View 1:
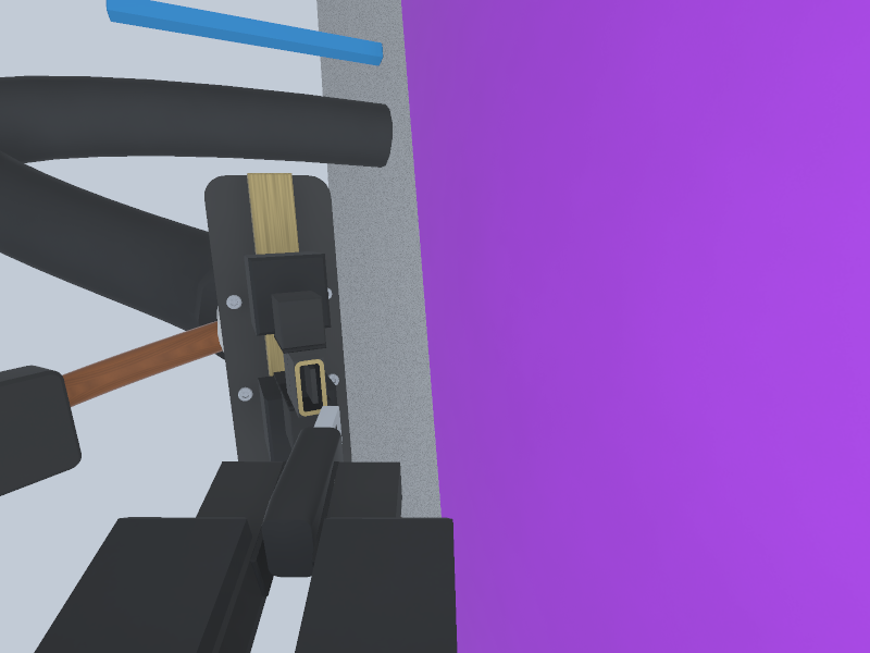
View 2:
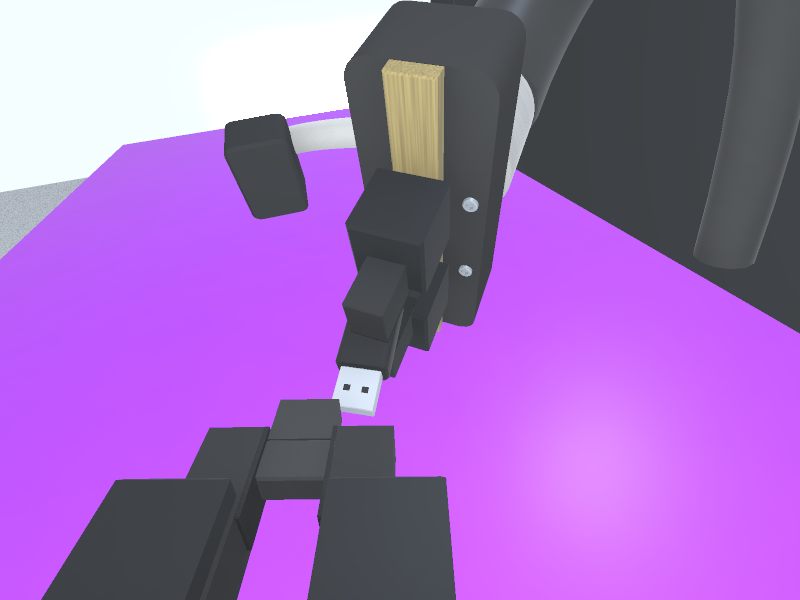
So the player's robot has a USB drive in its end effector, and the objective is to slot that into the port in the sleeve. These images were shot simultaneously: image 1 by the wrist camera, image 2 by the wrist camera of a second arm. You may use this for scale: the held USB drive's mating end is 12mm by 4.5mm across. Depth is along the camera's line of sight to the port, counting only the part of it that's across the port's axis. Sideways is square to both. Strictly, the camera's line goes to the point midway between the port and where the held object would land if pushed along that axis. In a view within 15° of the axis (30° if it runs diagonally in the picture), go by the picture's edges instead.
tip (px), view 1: (332, 425)
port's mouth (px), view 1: (311, 387)
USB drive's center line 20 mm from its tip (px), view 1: (315, 474)
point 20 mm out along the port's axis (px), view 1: (326, 412)
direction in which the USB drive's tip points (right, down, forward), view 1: [0.00, -0.38, 0.93]
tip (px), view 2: (352, 410)
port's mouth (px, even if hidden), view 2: (311, 410)
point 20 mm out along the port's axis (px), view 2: (323, 361)
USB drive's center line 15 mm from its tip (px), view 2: (364, 362)
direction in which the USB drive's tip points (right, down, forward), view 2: [-0.18, 0.83, -0.53]
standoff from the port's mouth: 3 mm
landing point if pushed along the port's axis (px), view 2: (351, 420)
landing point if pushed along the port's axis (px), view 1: (329, 420)
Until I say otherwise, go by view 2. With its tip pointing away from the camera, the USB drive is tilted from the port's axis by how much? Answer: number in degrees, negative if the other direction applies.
+25.9
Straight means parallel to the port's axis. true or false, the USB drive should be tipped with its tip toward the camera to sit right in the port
true
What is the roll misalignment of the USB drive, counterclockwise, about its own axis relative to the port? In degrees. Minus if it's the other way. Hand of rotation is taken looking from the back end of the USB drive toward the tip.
0.0
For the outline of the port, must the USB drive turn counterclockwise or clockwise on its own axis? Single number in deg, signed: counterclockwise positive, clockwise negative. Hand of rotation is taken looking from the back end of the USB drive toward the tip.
0.0
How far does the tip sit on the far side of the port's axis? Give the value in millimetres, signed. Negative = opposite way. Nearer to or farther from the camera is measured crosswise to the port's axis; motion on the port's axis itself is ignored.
+1
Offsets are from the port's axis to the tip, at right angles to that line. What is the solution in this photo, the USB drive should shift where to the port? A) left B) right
A
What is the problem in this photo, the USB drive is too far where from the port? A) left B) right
B
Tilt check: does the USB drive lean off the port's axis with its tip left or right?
left
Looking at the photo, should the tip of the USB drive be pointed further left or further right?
It should be pointed further right.
